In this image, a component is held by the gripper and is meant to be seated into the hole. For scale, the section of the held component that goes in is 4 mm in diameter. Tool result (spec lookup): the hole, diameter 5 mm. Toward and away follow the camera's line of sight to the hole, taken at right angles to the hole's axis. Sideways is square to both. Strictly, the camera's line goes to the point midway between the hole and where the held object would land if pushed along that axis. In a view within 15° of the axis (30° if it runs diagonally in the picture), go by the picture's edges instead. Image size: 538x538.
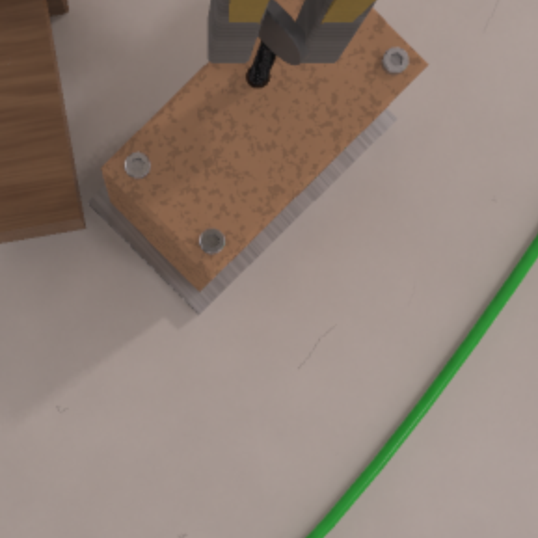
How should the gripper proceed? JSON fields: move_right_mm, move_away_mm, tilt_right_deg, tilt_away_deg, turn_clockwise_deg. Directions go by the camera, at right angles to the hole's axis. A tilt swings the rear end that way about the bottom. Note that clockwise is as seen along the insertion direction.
{"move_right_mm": 0.0, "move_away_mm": 0.0, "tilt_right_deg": 0, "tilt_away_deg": 0, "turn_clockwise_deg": 0}

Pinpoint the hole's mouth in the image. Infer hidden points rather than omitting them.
(257, 76)

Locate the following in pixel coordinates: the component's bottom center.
(258, 76)

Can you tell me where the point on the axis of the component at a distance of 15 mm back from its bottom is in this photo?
(269, 46)

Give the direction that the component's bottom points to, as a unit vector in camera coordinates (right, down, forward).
[0.00, 0.00, 1.00]

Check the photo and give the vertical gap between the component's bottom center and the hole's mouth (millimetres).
0.2 mm

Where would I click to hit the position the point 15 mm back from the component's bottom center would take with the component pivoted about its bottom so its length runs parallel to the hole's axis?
(269, 46)

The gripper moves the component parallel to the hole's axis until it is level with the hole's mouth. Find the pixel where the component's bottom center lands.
(257, 76)

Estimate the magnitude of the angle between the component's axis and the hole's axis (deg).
0°
